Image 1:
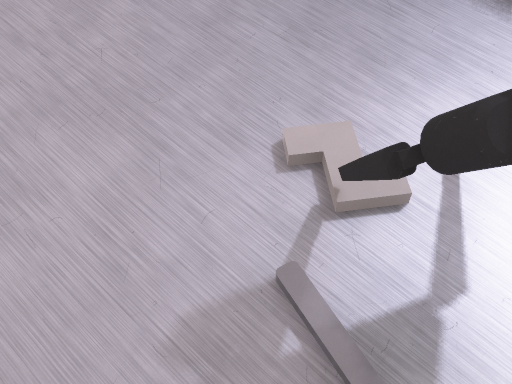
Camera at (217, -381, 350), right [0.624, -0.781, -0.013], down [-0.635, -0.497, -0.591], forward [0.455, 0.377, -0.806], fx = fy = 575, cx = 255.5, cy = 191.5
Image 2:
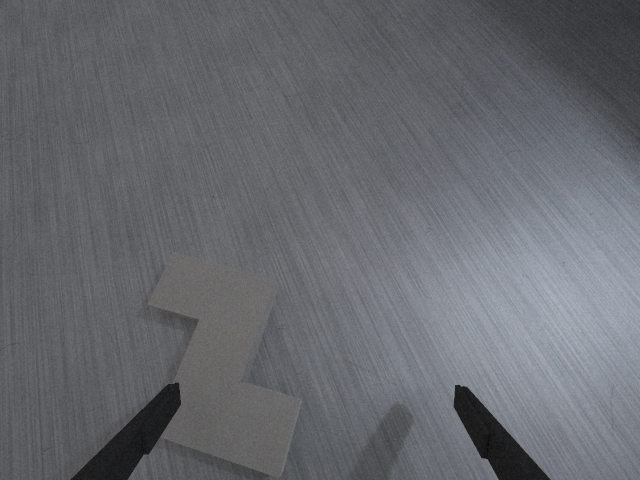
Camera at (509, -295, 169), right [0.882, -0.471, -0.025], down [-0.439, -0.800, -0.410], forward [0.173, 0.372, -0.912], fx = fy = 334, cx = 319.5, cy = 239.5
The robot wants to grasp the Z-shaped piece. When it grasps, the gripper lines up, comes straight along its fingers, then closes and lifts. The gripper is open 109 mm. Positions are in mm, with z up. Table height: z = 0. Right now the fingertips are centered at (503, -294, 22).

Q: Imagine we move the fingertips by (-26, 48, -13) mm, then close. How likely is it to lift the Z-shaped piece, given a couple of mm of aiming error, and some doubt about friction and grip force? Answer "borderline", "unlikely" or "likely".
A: likely
